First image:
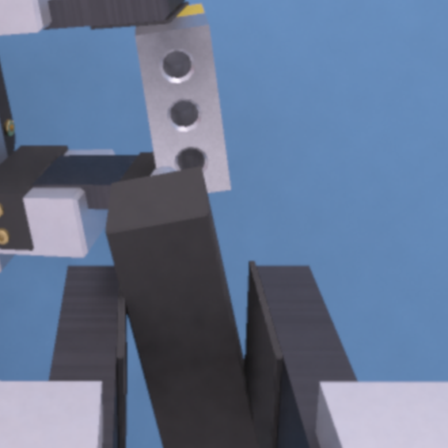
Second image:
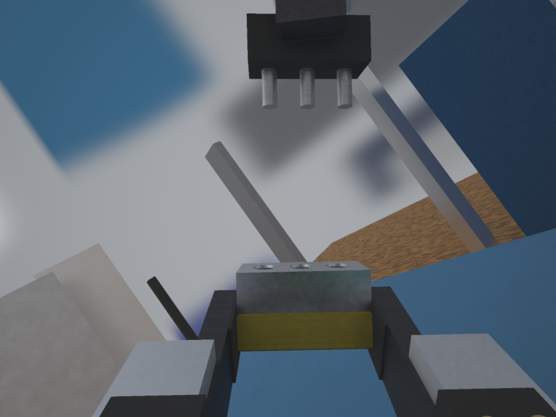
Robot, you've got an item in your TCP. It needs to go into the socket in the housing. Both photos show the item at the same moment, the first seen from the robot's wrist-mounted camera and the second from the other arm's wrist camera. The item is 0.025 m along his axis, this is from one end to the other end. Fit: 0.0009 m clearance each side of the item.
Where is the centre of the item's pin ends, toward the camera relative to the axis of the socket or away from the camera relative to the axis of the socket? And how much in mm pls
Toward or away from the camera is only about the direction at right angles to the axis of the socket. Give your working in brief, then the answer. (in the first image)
The first image: leading end at (180, 245), socket at (184, 115)
The second image: leading end at (307, 106), socket at (301, 266)
Let g be the gap along the axis, d the offset away from the first image's camera, and s the offset to the right in the first image
s ≈ -3.6 mm
In the first image it looks 20.9 mm out along the axis: 0.35 g + 0.94 d + 0.03 s = 20.9
In the second image it looks 49.8 mm out along the axis: 0.98 g + 0.01 d + 0.18 s = 49.8
Solving: g = 51.4 mm, d = 3.2 mm
Answer: 3.2 mm away

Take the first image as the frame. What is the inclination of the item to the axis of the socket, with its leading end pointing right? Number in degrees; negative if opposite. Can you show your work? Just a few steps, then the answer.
Leading end at (180, 245)
20 mm back along its center line: (185, 321)
If it were straight, that would be at (187, 321)
The difference has a component of 2.5 px left
At about 7.32 px/mm, that's 2.5 / 7.32 = 0.3 mm
Its tail end leans asin(0.3 / 20) = 1° that way, so its leading end points right
Answer: 1

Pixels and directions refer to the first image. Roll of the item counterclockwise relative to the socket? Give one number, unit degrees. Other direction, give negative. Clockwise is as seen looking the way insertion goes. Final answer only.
4

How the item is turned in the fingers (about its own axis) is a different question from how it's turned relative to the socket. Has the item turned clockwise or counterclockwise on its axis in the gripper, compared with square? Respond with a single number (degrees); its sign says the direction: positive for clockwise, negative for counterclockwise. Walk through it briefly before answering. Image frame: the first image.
Across its leading end, its midline runs from (167, 247) to (193, 242)
Square in the fingers, that would run from (167, 245) to (194, 245)
So it's rolled about 12° counterclockwise
Answer: -12
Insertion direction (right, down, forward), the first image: [0.03, -0.29, 0.96]
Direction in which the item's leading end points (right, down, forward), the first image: [0.05, -0.29, 0.96]
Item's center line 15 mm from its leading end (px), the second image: (306, 59)
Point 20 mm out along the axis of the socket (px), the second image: (299, 205)
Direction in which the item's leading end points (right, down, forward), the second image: [0.03, 1.00, 0.01]
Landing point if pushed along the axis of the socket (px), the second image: (311, 268)
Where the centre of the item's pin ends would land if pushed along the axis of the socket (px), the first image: (170, 129)

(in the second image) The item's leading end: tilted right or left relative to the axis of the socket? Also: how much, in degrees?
0°
